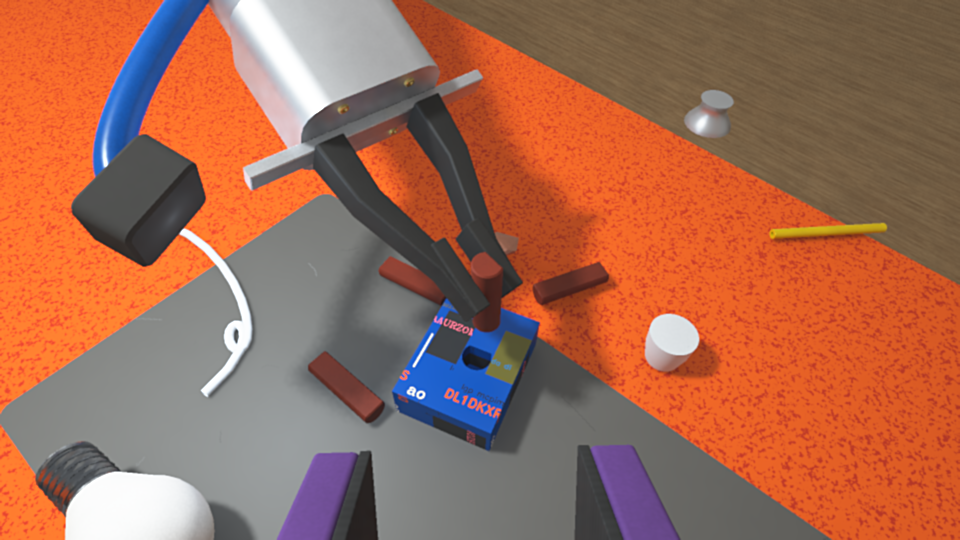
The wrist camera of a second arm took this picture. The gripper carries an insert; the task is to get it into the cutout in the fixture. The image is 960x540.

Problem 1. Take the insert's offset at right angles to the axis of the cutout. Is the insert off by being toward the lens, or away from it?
Away from the lens, 4.2 mm.
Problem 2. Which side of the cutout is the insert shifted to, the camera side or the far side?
The far side, 4.2 mm.
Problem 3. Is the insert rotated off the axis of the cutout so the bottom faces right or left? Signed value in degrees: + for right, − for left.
1.2
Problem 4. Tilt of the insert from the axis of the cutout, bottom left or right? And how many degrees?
1.2° right
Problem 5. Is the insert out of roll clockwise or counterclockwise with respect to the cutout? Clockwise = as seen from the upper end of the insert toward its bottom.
clockwise
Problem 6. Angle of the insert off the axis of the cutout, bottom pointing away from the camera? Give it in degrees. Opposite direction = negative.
2.9
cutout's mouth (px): (476, 356)
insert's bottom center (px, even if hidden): (486, 320)
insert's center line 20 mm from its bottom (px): (486, 299)
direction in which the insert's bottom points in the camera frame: [0.00, 0.58, 0.81]
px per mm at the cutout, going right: 1.9
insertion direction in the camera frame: [-0.02, 0.62, 0.78]
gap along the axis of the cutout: 28.8 mm
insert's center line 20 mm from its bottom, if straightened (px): (487, 297)
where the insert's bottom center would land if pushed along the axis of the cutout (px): (485, 350)
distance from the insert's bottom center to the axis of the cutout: 5.9 mm
